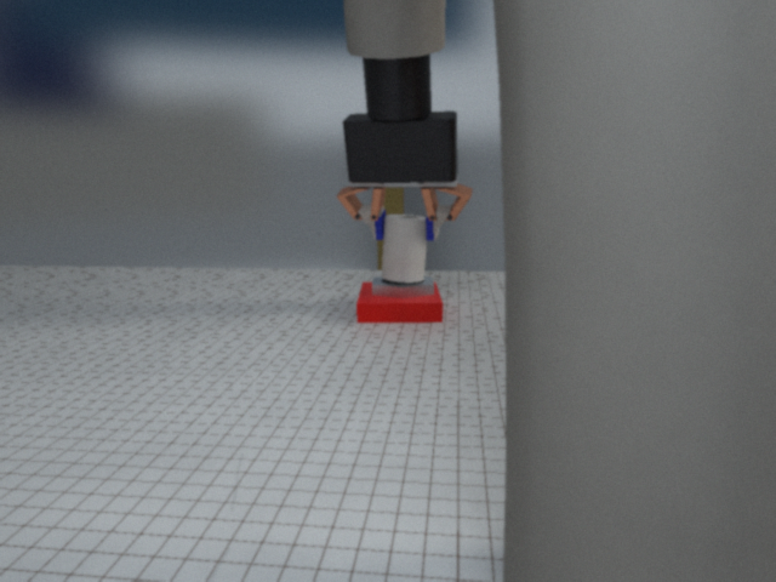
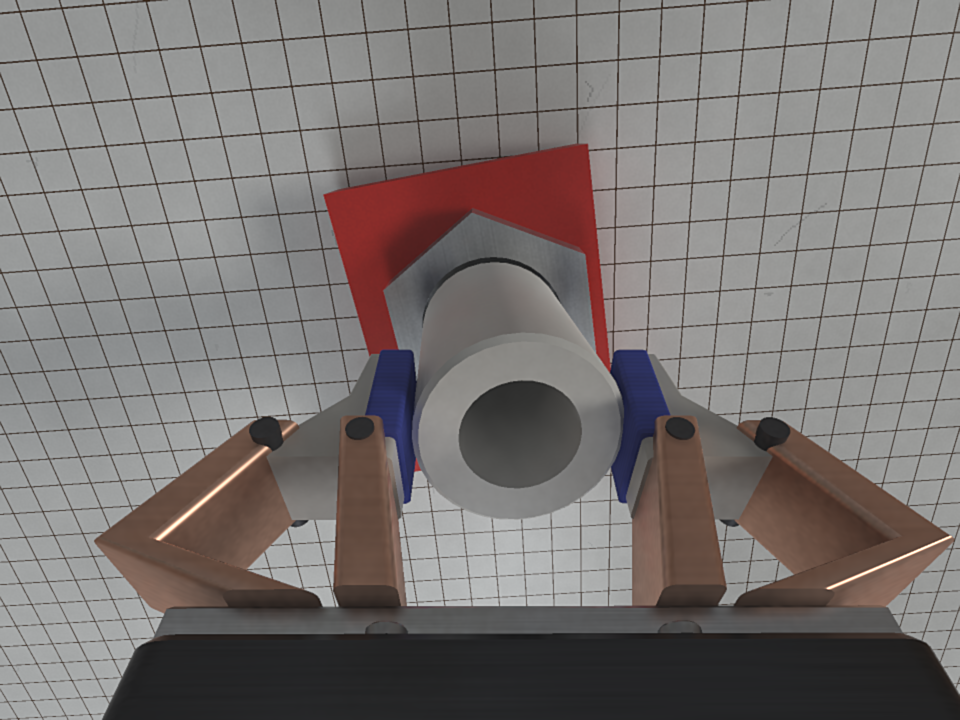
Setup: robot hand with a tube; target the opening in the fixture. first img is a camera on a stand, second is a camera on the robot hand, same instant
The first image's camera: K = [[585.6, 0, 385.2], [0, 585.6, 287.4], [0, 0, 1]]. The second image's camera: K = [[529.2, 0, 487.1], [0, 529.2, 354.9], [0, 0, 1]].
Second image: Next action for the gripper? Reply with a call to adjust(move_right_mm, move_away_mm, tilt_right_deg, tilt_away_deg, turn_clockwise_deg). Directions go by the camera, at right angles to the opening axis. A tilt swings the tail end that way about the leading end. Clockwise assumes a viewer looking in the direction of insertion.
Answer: adjust(0.0, -0.3, -4, 0, 0)
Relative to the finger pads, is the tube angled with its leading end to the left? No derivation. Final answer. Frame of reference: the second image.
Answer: Yes
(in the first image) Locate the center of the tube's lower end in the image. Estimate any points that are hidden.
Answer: (402, 277)
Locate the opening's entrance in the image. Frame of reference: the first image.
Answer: (402, 280)
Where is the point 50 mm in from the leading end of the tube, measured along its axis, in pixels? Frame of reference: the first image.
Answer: (406, 222)
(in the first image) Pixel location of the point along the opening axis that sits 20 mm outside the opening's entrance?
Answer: (402, 258)
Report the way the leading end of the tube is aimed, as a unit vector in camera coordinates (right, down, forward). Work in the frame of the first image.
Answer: [-0.06, 0.97, 0.22]
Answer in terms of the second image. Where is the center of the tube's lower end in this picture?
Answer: (493, 332)
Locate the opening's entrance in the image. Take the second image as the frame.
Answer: (493, 327)
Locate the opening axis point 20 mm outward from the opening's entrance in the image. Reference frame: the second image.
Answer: (494, 354)
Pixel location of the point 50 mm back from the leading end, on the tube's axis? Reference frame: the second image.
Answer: (517, 422)
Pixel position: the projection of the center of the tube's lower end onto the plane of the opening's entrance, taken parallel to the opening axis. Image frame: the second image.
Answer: (493, 328)
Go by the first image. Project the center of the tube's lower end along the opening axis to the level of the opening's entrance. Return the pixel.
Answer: (402, 280)
